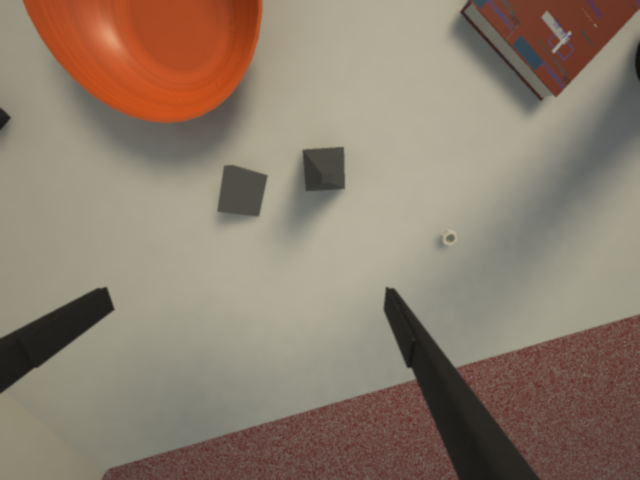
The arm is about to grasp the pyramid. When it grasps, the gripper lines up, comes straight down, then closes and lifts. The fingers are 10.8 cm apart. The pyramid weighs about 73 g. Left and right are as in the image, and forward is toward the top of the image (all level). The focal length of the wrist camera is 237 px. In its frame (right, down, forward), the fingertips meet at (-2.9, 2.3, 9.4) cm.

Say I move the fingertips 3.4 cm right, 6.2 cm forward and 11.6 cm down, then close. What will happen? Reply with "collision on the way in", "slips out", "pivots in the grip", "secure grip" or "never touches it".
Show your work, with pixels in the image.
Open fingertips: (257, 142) and (398, 142)
Their height above the table: 7.9 cm
Way in: clear.
Between the pads: nothing. They close 1.1 cm to the side of it.
Answer: never touches it

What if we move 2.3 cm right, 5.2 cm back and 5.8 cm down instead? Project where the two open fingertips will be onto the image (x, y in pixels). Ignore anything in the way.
(235, 314) and (389, 314)

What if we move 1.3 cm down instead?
(135, 282) and (376, 282)

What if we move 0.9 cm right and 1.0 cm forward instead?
(127, 274) and (411, 275)

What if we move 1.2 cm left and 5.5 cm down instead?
(165, 247) and (342, 247)

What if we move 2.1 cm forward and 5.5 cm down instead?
(179, 213) and (363, 213)

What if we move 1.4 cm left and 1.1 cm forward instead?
(65, 272) and (350, 272)

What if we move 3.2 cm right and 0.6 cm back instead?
(194, 311) and (461, 311)

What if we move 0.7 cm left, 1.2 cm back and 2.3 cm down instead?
(143, 292) and (356, 292)
